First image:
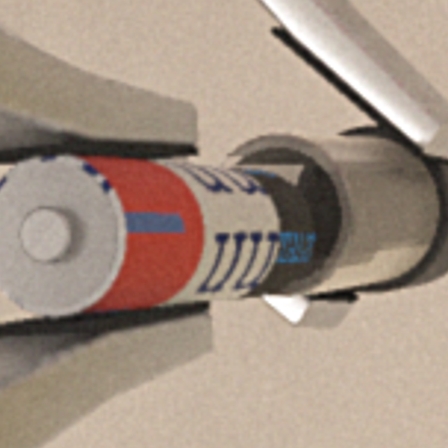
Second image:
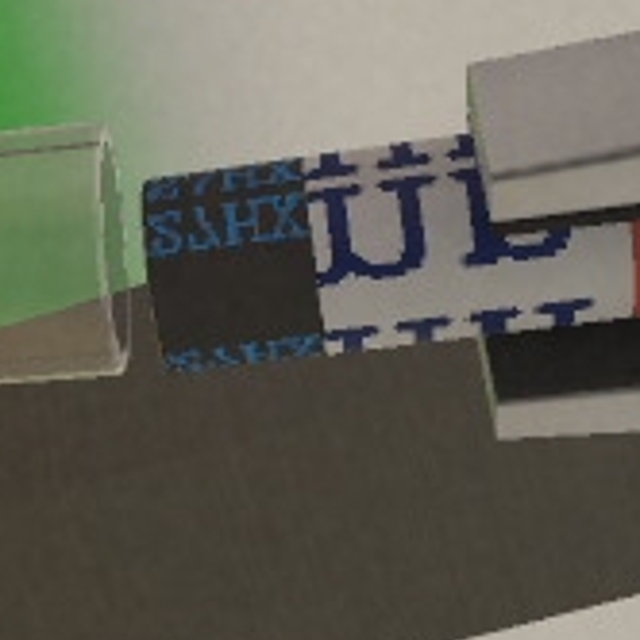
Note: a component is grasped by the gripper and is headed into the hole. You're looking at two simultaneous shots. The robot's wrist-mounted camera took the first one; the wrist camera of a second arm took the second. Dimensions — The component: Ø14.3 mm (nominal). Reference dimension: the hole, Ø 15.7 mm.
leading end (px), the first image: [255, 233]
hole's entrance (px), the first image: [276, 216]
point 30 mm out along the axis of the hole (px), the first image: [161, 224]
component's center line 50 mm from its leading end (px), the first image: [50, 234]
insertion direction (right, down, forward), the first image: [0.44, -0.09, 0.89]
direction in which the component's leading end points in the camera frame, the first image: [0.41, -0.06, 0.91]
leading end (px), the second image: [153, 277]
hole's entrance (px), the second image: [114, 247]
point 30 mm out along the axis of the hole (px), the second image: [547, 207]
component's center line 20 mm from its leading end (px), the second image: [438, 239]
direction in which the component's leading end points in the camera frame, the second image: [-0.96, 0.12, 0.26]
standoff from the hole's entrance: 2.6 mm
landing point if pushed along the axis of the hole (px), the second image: [117, 280]
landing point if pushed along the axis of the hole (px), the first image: [264, 233]
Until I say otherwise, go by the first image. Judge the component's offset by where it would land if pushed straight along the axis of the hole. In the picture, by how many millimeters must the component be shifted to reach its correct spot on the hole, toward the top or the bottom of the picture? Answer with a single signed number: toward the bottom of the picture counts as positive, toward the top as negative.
-1.8 mm
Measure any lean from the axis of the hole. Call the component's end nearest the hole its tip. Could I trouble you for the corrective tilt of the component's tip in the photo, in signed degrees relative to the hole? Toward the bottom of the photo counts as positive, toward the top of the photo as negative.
-1.7°
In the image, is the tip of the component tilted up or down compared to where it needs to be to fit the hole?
down
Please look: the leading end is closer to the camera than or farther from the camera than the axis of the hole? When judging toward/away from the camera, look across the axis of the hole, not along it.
farther
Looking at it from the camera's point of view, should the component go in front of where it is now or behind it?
front
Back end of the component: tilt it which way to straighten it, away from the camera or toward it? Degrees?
Away from the camera, 2.0°
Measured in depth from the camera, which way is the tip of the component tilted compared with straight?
Away from the camera
